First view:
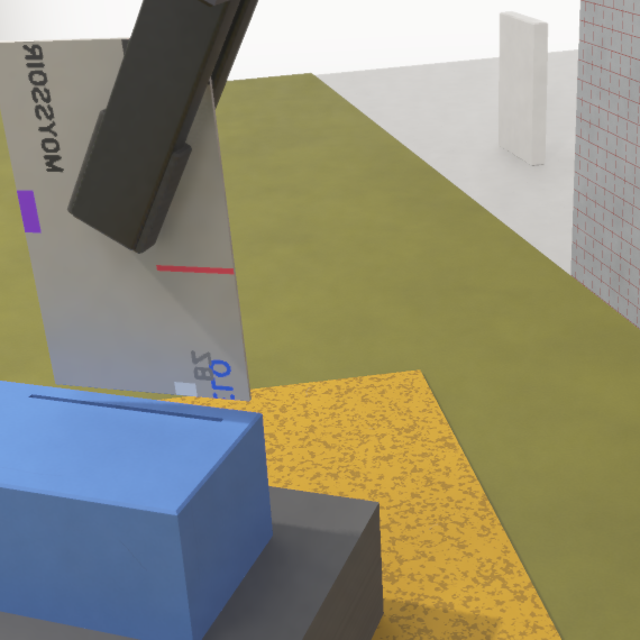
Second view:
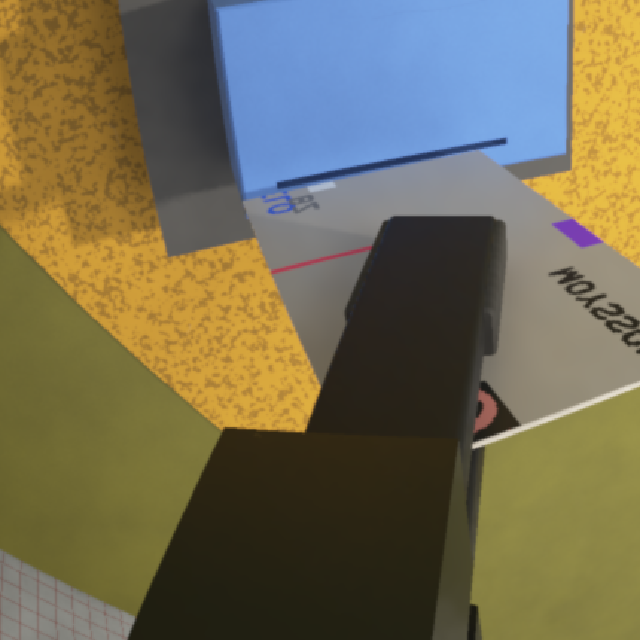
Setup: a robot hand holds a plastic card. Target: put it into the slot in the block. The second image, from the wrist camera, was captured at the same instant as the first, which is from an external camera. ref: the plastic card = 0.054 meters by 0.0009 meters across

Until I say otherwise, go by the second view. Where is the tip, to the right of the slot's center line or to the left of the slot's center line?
Left

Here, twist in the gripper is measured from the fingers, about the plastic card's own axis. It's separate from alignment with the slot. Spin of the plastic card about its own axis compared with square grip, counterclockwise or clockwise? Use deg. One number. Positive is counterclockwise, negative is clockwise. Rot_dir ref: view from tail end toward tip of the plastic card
0

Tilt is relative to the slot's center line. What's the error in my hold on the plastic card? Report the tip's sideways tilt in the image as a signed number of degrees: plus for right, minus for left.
-2°
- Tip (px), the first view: (150, 392)
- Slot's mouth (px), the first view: (123, 407)
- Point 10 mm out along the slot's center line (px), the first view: (118, 371)
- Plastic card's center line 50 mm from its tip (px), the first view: (118, 197)
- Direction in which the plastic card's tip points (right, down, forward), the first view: [0.08, 0.92, 0.38]
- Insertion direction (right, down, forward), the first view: [0.05, 0.92, 0.39]
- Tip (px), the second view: (365, 175)
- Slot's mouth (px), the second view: (396, 161)
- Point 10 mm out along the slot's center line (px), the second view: (409, 177)
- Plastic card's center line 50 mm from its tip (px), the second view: (457, 280)
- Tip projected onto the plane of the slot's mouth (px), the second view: (358, 166)
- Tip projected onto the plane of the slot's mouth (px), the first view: (153, 412)

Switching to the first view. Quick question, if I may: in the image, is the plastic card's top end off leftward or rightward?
It is off 2° leftward.

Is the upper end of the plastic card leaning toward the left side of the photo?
Yes
